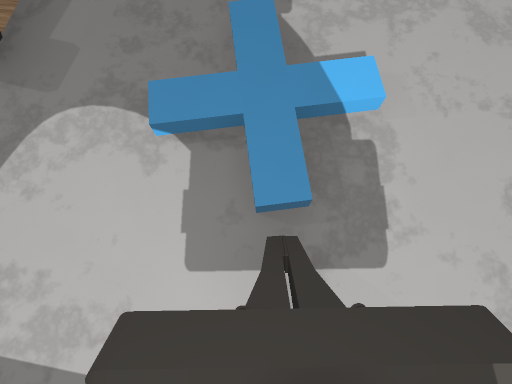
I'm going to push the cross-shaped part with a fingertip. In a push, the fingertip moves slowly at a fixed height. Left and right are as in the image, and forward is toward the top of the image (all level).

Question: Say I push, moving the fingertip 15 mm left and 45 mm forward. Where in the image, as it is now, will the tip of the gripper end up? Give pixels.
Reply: [253, 164]

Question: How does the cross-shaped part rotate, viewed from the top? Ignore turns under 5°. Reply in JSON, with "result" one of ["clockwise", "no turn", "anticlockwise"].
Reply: {"result": "clockwise"}

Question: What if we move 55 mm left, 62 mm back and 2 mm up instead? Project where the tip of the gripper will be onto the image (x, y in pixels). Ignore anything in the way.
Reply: [163, 378]

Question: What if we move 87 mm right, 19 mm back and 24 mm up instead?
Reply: [492, 278]

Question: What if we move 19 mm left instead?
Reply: [245, 243]
